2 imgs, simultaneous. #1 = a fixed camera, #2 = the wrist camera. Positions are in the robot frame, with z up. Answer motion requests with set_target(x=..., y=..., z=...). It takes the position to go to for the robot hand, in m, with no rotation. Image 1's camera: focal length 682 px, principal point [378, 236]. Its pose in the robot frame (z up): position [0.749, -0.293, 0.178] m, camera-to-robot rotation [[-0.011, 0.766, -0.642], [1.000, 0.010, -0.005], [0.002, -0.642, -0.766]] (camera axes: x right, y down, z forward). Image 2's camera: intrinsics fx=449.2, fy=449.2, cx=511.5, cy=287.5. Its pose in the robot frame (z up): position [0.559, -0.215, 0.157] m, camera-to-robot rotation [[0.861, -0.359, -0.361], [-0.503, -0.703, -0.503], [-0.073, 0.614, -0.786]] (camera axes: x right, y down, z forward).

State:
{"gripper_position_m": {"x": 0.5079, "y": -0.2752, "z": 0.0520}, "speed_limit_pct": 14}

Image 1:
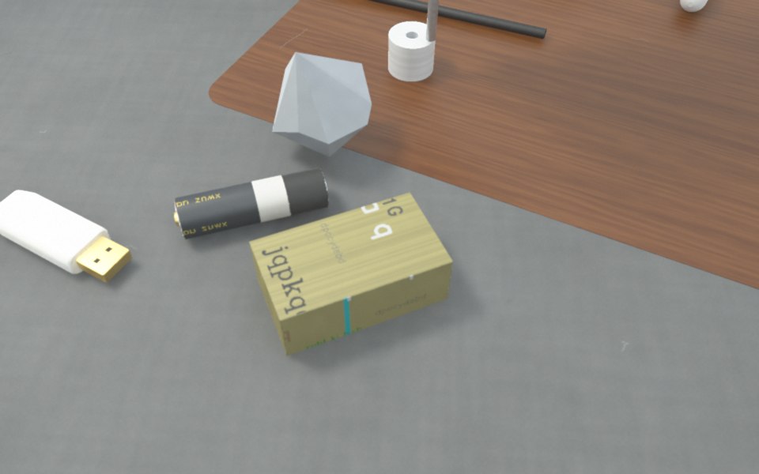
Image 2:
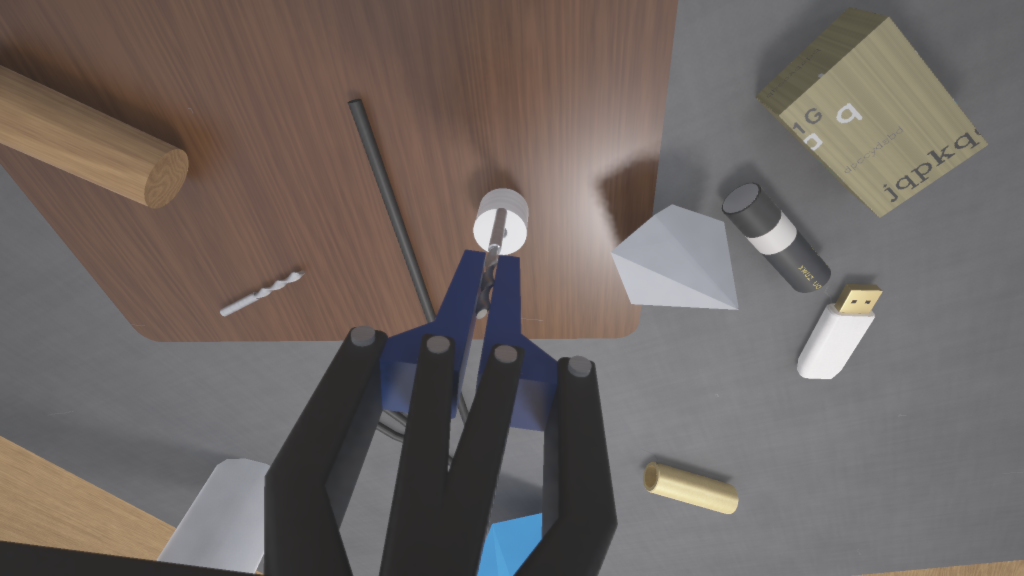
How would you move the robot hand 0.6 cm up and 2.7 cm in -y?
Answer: set_target(x=0.5079, y=-0.3022, z=0.0580)
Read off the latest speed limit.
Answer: 14%
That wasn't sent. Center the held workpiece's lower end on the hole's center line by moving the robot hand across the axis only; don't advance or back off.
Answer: set_target(x=0.5026, y=-0.2825, z=0.0520)
